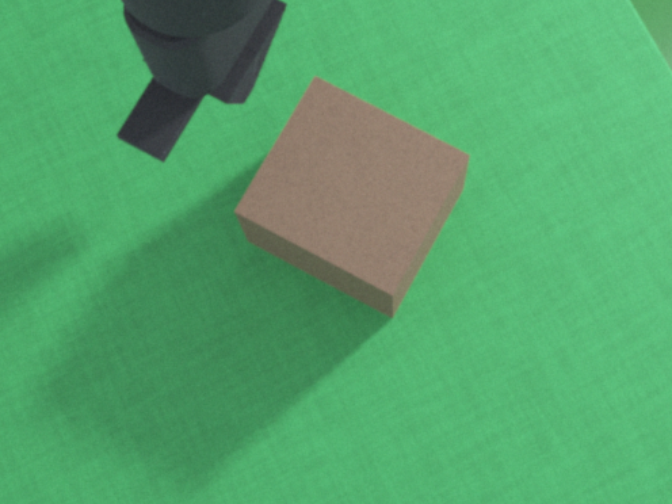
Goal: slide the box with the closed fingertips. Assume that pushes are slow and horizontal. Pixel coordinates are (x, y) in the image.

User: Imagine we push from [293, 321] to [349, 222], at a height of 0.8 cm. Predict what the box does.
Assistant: It slides along with almost no turn.
